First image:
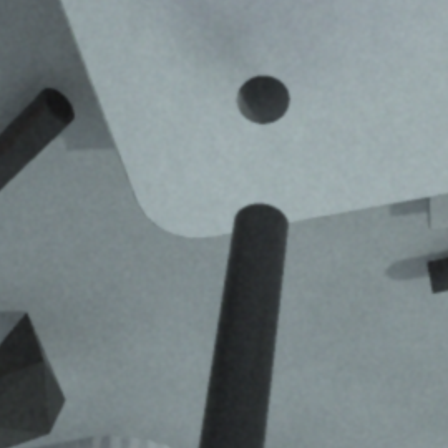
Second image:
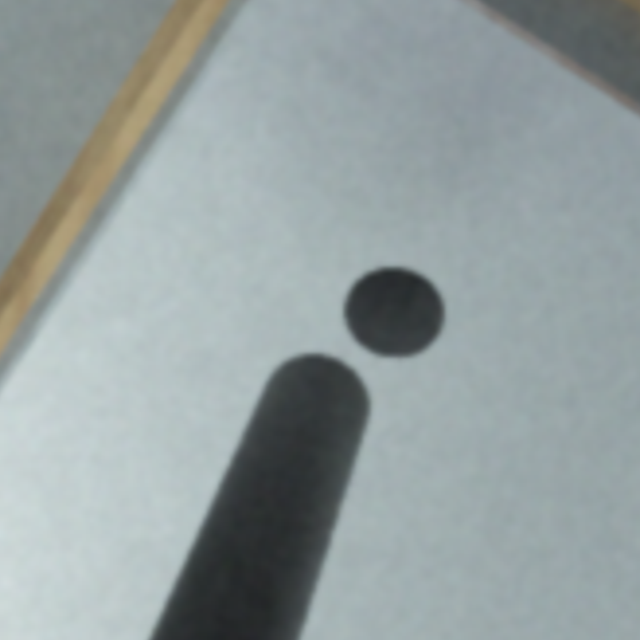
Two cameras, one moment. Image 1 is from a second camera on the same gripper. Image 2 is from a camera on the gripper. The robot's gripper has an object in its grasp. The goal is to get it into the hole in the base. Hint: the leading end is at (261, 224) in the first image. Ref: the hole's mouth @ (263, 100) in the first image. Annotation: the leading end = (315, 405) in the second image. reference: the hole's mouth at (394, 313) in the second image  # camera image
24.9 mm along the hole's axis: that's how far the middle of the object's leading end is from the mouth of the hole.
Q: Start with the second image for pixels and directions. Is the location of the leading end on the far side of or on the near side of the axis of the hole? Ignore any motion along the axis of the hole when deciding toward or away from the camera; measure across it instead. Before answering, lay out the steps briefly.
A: The second image: leading end at (315, 405), hole at (394, 313)
The first image: leading end at (261, 224), hole at (263, 100)
Let g be the gap along the axis, d the offset away from the second image's camera, and s the offset to the right in the second image
s ≈ -4.6 mm
In the second image it looks 7.8 mm out along the axis: 0.44 g + 0.9 d + 0.02 s = 7.8
In the first image it looks 17.4 mm out along the axis: 0.5 g - 0.51 d - 0.7 s = 17.4
Solving: g = 24.9 mm, d = -3.4 mm
=> near side
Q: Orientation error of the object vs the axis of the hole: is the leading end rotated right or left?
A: right
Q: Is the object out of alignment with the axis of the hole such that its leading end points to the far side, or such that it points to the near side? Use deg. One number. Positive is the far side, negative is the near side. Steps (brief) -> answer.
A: If it were straight, the object would be seen about 29° from end-on
It's seen about 21° from end-on
Its back end leans 29 - 21 = 8° to the near side, so its leading end points to the far side
=> +8
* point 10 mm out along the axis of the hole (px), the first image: (262, 134)
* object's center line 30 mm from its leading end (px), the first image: (239, 385)
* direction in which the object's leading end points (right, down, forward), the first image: [0.11, -0.82, 0.56]
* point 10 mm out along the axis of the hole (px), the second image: (384, 367)
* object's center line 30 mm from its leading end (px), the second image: (253, 569)
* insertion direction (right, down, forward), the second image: [0.18, -0.44, 0.88]
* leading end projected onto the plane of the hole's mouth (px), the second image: (347, 265)
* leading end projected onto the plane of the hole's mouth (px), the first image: (262, 132)
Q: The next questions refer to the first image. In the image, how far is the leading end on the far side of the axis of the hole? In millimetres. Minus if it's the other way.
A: +5.8
